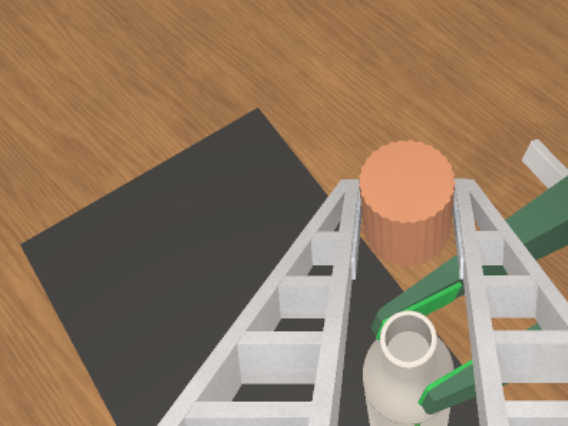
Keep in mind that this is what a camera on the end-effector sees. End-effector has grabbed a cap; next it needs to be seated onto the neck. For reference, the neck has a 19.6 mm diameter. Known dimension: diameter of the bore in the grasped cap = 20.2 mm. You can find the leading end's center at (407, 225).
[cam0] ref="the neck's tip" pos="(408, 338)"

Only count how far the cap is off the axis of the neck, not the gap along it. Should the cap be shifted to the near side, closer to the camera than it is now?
Yes
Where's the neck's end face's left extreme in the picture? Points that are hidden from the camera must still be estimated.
(379, 338)
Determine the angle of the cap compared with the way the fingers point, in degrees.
61.5
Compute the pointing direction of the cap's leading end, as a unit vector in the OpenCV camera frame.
[0.01, 0.63, 0.77]
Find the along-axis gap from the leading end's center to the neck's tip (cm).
6.8
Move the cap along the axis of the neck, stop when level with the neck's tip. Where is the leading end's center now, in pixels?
(407, 318)
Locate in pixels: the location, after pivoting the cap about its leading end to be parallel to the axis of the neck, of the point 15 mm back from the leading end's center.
(407, 197)
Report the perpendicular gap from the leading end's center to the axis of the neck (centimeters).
0.7
